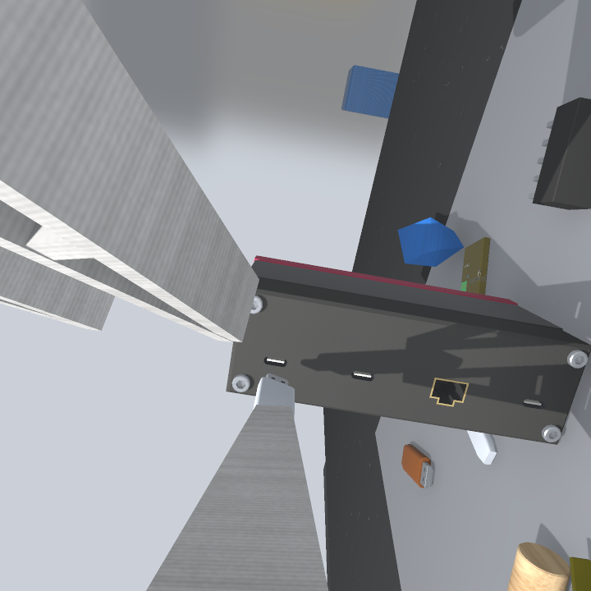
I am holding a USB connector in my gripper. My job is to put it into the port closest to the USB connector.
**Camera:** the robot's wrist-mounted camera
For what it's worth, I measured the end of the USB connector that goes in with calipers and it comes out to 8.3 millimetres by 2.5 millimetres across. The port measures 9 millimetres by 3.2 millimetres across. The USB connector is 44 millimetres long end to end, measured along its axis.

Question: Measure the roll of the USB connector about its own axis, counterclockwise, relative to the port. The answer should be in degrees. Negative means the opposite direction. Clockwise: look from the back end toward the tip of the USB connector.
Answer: -13

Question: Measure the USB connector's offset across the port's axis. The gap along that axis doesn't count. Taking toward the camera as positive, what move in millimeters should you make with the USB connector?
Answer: 2 mm

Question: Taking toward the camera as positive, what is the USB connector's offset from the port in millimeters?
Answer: -2 mm

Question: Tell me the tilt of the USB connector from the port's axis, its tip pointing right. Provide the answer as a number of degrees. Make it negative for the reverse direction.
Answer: 0

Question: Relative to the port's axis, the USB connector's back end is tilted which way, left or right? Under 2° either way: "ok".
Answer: ok

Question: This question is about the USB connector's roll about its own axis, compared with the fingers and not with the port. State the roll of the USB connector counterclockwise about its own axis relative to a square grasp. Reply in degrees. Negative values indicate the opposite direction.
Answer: -21

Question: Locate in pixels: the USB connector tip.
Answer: [277, 379]

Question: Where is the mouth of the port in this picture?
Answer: [275, 361]

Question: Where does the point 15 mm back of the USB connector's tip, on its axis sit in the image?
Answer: [275, 399]

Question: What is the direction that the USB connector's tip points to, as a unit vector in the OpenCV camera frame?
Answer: [0.00, -0.24, 0.97]

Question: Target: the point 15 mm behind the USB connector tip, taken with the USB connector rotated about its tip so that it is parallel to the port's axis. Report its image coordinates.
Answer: [275, 399]

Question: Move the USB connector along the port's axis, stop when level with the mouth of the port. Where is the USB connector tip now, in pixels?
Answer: [278, 366]
